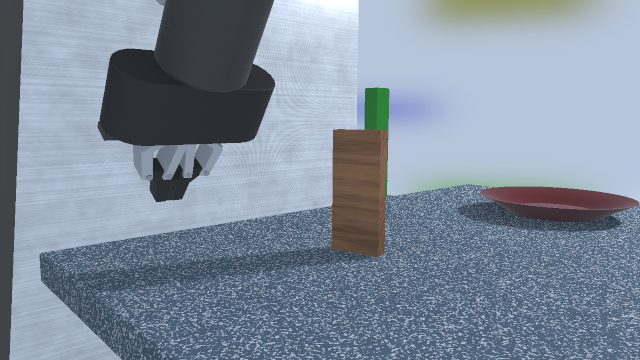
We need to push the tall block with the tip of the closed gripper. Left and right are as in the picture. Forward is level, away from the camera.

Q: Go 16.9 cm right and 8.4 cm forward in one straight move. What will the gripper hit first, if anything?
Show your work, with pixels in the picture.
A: Path of the gripper's tip: (165, 194) to (370, 181)
Height above the table: 7.0 cm to 7.0 cm
After 15.0 cm, a finger hits the tall block at (376, 133).
Answer: The tall block
